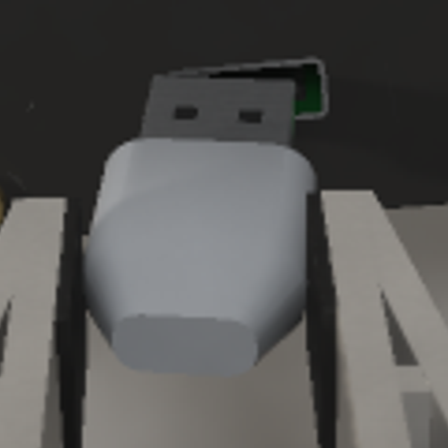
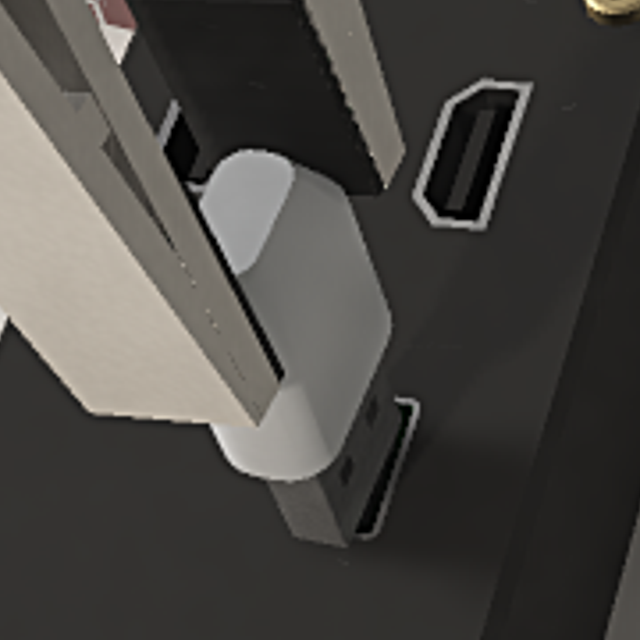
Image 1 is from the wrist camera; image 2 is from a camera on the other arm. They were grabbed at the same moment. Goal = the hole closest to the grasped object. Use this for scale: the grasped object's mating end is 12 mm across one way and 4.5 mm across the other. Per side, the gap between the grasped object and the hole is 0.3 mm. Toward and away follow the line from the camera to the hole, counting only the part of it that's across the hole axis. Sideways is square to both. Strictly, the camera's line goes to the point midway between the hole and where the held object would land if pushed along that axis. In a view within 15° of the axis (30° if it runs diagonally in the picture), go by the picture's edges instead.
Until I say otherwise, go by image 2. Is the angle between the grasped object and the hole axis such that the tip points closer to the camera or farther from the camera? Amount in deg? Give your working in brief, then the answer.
If it were straight, the grasped object would be seen about 40° from end-on
It's seen about 36° from end-on
Its back end leans 40 - 36 = 4° closer to the camera, so its tip points farther from the camera
So: farther, 4 degrees
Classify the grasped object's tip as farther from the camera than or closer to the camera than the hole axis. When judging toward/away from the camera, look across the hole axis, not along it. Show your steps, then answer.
Image 2: tip at (348,477), hole at (362,465)
Image 1: tip at (224,98), hole at (247,94)
Let g be the gap along the axis, d the offset away from image 2's camera, and s the offset to the right in image 2
s ≈ -1.2 mm
In image 2 it looks -0.5 mm out along the axis: 0.64 g + 0.77 d = -0.5
In image 1 it looks 0.4 mm out along the axis: 0.54 g - 0.51 d + 0.67 s = 0.4
Solving: g = 0.9 mm, d = -1.4 mm
So: closer
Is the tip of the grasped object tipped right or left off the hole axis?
right
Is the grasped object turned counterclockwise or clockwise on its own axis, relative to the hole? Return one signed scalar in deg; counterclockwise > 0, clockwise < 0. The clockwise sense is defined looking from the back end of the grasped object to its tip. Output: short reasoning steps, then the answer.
Across its tip, its midline runs from (321,471) to (376,483)
Matched to the hole, that would run from (320,474) to (377,480)
So it's rolled about 6° clockwise
So: -6
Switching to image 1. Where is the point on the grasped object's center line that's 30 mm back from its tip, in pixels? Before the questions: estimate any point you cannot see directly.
(187,329)
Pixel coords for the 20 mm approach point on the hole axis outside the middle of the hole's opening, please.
(245,235)
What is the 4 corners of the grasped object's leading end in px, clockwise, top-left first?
(152,73), (296,79), (295,124), (154,118)
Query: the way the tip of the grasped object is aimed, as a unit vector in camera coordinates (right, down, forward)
[0.11, -0.60, 0.79]
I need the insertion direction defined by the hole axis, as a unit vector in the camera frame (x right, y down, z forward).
[0.03, -0.59, 0.81]
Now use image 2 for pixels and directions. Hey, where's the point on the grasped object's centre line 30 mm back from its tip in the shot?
(243,230)
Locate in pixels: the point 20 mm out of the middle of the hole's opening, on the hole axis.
(301,290)
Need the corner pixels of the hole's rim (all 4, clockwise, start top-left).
(352,398), (415,404), (372,535), (307,528)
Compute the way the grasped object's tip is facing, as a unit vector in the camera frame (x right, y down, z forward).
[0.04, 0.48, 0.88]
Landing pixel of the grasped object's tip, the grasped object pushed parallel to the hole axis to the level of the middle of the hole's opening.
(351,484)
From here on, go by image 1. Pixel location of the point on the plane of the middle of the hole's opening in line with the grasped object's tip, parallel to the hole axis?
(224,93)
